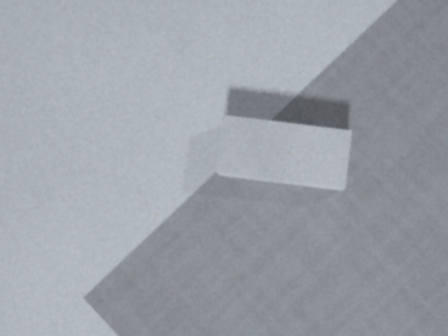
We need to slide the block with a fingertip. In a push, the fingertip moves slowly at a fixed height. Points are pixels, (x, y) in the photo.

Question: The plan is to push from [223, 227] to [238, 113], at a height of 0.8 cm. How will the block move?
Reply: It slides, and turns clockwise by about 50° (seen from above).
